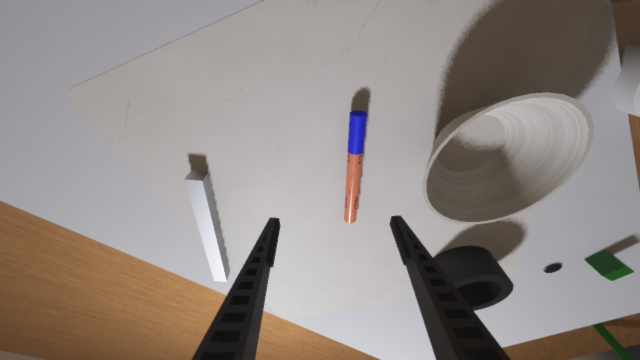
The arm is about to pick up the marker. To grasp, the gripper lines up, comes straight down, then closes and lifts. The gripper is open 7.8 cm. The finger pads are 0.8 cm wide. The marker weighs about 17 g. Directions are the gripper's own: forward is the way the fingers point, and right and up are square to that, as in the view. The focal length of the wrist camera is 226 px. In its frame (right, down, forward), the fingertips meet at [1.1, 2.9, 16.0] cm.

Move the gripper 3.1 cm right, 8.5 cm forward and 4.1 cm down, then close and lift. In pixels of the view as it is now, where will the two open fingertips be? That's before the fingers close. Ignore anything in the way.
[322, 191] and [392, 190]

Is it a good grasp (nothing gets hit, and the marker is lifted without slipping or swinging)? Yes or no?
No

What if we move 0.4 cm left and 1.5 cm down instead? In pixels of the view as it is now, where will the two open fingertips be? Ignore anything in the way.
[276, 236] and [381, 234]

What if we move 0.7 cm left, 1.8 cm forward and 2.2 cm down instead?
[277, 223] and [371, 222]
